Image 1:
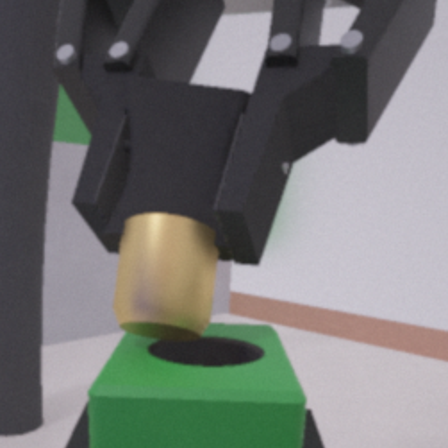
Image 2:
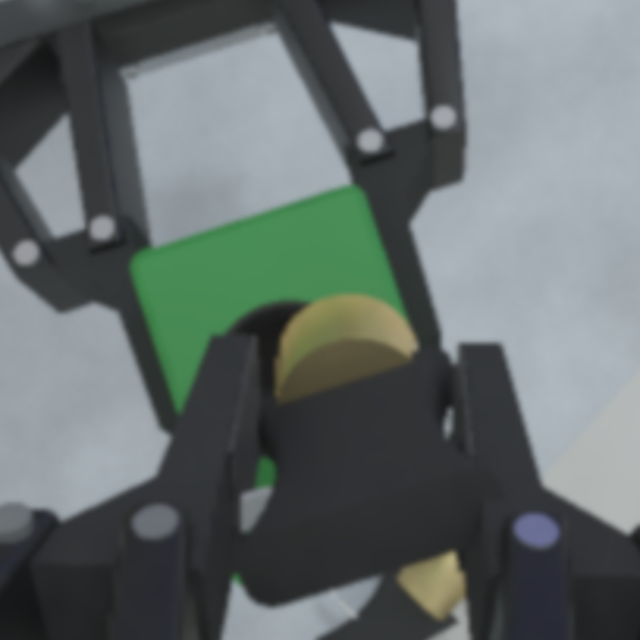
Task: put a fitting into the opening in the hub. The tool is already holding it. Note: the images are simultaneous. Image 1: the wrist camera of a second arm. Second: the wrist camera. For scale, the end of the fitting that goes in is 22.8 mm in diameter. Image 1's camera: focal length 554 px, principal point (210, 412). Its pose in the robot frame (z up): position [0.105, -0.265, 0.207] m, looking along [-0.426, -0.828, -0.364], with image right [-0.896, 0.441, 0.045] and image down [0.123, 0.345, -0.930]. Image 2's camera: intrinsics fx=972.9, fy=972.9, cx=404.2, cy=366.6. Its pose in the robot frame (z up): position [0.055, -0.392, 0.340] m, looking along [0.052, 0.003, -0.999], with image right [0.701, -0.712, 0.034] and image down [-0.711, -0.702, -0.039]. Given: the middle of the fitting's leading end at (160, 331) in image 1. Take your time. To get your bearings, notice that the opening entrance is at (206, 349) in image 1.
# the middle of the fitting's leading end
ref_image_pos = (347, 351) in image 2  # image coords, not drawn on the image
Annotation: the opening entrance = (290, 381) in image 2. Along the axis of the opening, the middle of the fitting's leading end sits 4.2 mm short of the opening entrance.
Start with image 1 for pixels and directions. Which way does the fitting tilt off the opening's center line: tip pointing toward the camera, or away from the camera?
toward
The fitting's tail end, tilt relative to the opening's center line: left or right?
right
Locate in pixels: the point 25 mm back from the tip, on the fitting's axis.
(172, 227)
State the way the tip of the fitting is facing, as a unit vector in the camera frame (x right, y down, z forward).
[-0.11, 0.99, -0.07]
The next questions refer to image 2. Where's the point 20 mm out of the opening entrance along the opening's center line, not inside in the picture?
(279, 377)
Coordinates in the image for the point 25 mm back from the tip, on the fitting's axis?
(355, 416)
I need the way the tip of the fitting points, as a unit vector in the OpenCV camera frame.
[-0.10, -0.39, 0.92]
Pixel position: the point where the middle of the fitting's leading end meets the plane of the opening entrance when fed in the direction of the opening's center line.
(347, 353)
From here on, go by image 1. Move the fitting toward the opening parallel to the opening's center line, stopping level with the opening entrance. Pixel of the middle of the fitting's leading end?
(160, 349)
